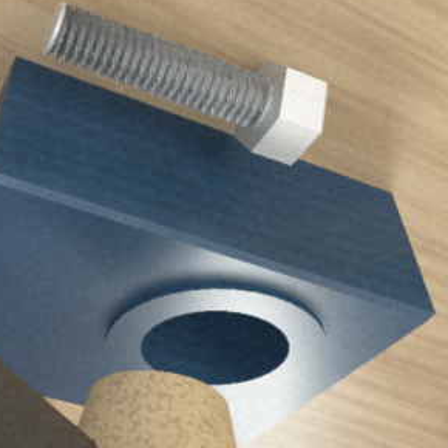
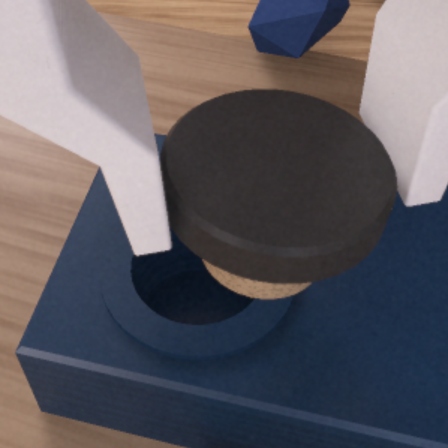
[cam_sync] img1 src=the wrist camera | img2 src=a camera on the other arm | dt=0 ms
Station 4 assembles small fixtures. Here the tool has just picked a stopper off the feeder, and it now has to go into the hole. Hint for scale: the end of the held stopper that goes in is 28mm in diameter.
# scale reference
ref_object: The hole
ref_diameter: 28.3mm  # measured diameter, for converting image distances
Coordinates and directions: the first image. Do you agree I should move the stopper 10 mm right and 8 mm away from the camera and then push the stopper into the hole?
No. Swing the stopper's rear end 4 degrees right, pivoting on its leading end. Then make that move, and guide it straight in.
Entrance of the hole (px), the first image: [214, 350]
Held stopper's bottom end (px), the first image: [158, 403]
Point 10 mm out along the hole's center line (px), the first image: [218, 404]
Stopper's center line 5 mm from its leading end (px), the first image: [156, 434]
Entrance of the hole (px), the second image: [197, 265]
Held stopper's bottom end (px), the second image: [261, 247]
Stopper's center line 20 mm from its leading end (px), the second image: [275, 173]
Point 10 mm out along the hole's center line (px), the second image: [196, 236]
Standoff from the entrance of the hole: 14 mm
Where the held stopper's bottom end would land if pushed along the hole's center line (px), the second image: [257, 286]
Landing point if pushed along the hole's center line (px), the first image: [157, 327]
